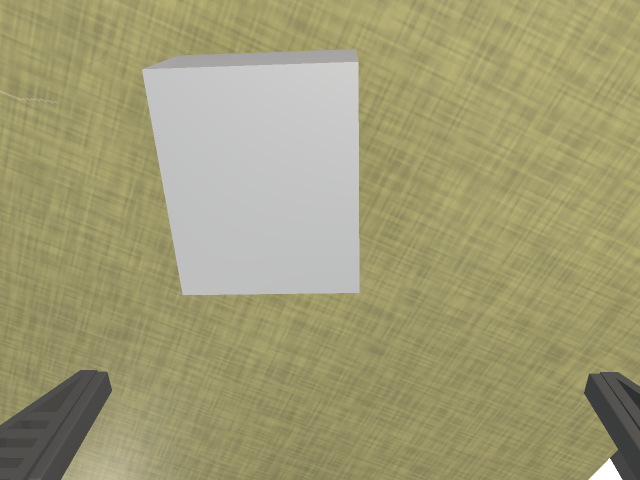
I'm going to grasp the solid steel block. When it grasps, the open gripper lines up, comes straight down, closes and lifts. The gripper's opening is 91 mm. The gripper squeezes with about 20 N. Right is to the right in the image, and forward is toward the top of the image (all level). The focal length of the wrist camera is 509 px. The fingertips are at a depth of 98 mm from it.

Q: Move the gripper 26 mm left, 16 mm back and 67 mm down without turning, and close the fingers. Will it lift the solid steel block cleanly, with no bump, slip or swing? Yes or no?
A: No

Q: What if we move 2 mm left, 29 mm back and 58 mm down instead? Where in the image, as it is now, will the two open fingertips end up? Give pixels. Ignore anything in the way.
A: [194, 328] and [479, 328]
